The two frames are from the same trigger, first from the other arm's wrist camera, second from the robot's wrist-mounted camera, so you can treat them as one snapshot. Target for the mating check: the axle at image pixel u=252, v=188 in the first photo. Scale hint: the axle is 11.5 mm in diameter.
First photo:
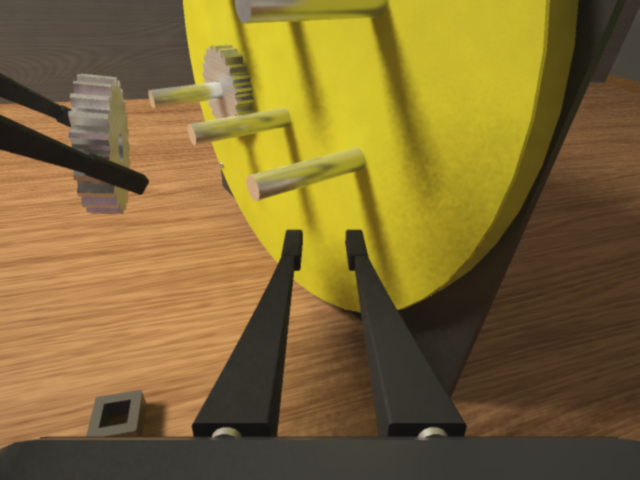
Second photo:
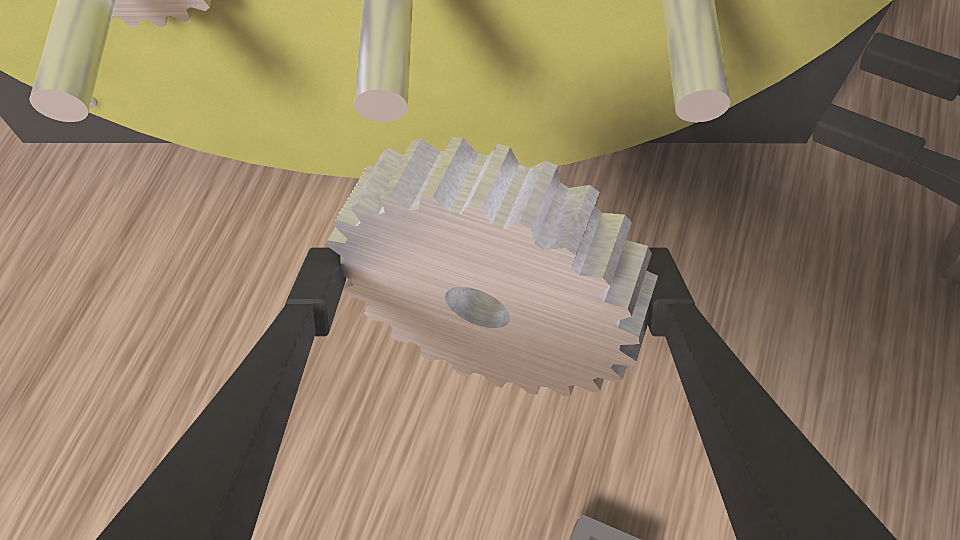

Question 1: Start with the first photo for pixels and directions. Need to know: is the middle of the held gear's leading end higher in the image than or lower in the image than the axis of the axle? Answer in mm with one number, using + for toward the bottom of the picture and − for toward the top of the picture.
-29
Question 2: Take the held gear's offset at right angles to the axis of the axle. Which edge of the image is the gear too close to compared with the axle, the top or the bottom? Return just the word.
top
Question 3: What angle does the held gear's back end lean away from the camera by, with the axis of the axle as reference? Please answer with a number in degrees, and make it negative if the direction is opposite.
15.6
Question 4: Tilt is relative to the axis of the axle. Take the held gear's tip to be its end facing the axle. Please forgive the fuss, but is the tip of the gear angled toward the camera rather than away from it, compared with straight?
Yes
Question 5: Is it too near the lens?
No
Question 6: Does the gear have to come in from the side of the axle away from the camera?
Yes
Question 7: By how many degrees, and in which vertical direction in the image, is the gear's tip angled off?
15.6° down
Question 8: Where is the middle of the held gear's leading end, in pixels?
(120, 148)
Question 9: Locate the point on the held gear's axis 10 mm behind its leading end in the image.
(95, 146)
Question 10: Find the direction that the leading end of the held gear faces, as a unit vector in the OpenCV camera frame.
[0.95, -0.01, 0.32]
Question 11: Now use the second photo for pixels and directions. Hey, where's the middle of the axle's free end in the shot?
(702, 106)
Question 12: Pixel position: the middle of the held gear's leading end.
(501, 252)
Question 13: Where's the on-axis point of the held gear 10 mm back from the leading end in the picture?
(482, 295)
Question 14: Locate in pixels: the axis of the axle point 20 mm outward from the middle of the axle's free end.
(713, 186)
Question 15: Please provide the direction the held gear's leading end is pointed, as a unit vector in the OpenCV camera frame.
[0.35, -0.78, 0.52]
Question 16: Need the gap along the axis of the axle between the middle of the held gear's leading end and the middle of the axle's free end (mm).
40 mm
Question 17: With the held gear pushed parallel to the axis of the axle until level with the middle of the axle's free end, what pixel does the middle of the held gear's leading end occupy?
(499, 75)
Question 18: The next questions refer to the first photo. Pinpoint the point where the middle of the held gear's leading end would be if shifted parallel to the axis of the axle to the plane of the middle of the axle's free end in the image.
(208, 131)
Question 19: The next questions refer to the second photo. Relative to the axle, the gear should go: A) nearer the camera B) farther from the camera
B
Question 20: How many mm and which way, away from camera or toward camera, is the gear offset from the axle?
18 mm toward the camera.
